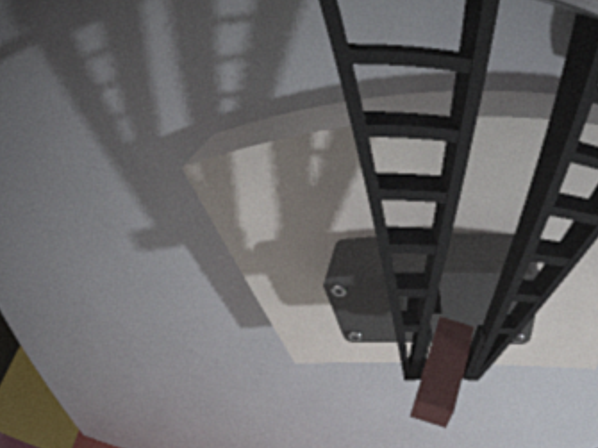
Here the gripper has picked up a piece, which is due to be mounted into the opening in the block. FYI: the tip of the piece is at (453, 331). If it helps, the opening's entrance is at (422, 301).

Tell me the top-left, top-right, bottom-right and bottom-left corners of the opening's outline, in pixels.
(401, 288), (439, 288), (441, 314), (405, 314)
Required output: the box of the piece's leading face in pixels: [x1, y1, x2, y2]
[433, 315, 474, 346]
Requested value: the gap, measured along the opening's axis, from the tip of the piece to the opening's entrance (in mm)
13
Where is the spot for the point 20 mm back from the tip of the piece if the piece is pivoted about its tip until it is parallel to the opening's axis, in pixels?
(452, 384)
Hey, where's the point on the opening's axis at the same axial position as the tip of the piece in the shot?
(420, 330)
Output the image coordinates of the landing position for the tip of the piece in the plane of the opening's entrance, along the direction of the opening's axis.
(453, 302)
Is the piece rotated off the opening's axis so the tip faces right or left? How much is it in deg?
10.6° right
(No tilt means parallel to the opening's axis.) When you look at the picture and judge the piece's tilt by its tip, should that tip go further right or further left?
The tip should go further left.
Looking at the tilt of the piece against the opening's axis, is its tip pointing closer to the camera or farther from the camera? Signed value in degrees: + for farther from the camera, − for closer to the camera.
-0.9
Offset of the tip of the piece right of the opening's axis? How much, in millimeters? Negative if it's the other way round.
11
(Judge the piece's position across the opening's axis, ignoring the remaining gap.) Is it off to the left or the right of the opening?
right
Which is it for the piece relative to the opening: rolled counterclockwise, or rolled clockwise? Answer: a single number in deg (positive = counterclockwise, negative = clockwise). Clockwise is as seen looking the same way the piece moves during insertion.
-13.3
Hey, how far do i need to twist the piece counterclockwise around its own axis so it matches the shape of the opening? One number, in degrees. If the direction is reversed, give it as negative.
13.3
